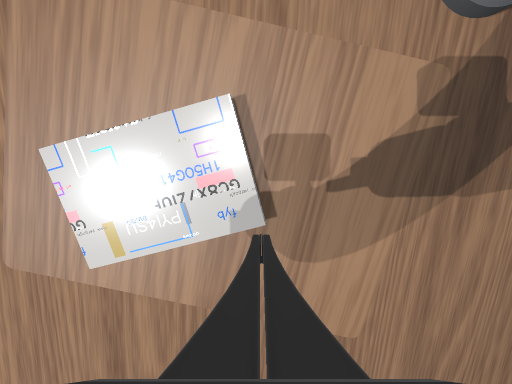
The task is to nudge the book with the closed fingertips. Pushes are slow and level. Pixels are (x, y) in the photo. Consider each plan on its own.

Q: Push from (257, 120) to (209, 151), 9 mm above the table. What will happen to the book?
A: It slides along with almost no turn.

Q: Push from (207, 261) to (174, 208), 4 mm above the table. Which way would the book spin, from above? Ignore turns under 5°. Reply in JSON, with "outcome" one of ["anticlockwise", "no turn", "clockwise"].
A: {"outcome": "no turn"}

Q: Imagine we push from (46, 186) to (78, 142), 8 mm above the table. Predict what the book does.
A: It slides, and turns clockwise by about 15° (seen from above).

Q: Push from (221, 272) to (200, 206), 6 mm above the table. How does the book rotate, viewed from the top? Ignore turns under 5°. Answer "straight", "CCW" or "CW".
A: CCW

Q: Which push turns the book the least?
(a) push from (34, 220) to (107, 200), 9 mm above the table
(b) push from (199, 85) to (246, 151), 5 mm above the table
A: (a)

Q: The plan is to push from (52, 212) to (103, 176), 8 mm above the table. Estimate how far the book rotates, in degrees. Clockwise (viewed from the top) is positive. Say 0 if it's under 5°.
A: 12

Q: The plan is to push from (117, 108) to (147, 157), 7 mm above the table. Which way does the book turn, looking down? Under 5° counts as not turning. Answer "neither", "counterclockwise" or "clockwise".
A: neither

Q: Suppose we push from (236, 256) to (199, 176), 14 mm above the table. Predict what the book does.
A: It slides, and turns counterclockwise by about 25° (seen from above).

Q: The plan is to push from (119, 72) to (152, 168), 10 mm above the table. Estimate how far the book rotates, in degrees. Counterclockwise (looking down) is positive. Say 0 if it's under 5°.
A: 0

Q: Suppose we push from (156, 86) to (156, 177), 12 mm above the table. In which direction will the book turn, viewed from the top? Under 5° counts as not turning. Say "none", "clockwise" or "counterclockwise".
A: none

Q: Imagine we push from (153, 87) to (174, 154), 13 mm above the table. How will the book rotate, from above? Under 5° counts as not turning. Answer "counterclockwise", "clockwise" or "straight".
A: clockwise

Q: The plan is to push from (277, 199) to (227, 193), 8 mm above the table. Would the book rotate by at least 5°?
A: No
